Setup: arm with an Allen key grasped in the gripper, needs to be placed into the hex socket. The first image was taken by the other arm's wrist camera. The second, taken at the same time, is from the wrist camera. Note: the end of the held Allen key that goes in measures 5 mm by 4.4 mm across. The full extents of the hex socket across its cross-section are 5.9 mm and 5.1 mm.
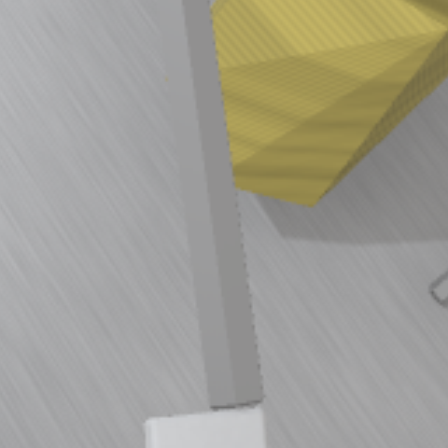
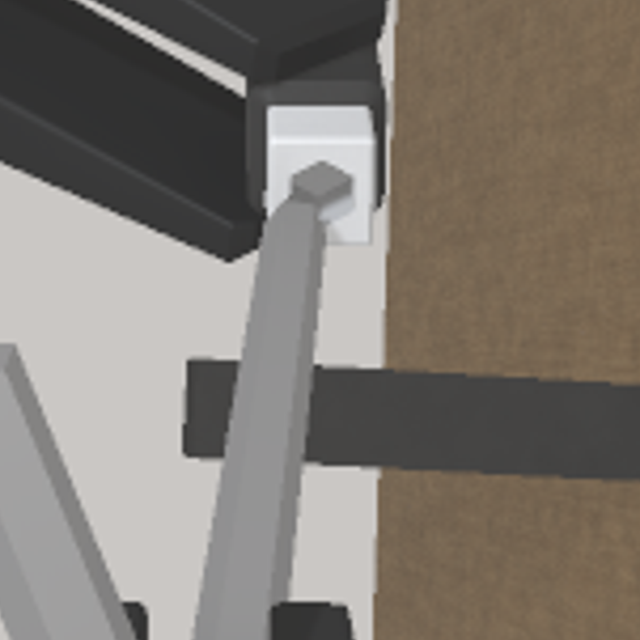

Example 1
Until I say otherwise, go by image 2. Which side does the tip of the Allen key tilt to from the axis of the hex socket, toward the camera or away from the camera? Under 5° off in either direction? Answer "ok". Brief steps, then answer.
Tip at (295, 226)
50 mm back along its center line: (249, 563)
If it were straight, that would be at (322, 604)
The difference has a component of 44.5 px toward the camera
At about 15.35 px/mm, that's 44.5 / 15.35 = 2.9 mm
Its back end leans asin(2.9 / 50) = 3° that way, so its tip points away from the camera
Final answer: ok

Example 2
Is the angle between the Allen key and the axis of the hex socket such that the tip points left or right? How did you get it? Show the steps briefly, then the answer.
Tip at (295, 226)
50 mm back along its center line: (249, 563)
If it were straight, that would be at (322, 604)
The difference has a component of 69.7 px left
At about 17.26 px/mm, that's 69.7 / 17.26 = 4.0 mm
Its back end leans asin(4.0 / 50) = 5° that way, so its tip points right
Final answer: right

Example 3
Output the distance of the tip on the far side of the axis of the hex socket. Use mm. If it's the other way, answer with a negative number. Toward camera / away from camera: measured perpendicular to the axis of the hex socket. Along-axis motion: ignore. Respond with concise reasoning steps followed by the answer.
Image 2: tip at (295, 226), hex socket at (321, 194)
Image 1: tip at (237, 405), hex socket at (203, 413)
Let g be the gap along the axis, d the offset away from image 2's camera, and s the offset to the right in image 2
s ≈ -2.3 mm
In image 2 it looks 2.3 mm out along the axis: 0.42 g + 0.91 d + 0.01 s = 2.3
In image 1 it looks 0.3 mm out along the axis: 1.0 g + 0.01 s = 0.3
Solving: g = 0.3 mm, d = 2.4 mm
Final answer: 2.4

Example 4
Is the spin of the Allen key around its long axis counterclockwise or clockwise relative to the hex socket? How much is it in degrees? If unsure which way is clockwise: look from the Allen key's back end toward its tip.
counterclockwise, 21°

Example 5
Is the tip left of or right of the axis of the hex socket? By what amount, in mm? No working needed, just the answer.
left, 2.3 mm

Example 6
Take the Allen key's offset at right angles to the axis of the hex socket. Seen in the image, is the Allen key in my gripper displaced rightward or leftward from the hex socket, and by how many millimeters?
Leftward, 2.3 mm

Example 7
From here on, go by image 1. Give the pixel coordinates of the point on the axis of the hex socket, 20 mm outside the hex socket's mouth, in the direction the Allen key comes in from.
(181, 168)

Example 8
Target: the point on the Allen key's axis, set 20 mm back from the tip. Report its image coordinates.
(204, 156)

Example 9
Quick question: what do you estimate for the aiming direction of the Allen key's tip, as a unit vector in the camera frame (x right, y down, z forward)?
[0.14, 0.97, -0.20]

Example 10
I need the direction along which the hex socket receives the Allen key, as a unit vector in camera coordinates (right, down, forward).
[0.10, 0.95, -0.29]

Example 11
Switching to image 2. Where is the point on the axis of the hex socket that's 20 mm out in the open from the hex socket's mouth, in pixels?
(333, 314)

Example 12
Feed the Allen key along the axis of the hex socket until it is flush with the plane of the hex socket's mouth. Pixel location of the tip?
(295, 224)

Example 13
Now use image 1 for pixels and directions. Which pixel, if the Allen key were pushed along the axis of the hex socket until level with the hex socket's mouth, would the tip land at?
(238, 409)

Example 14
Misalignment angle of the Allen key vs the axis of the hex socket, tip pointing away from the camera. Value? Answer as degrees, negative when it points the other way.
5
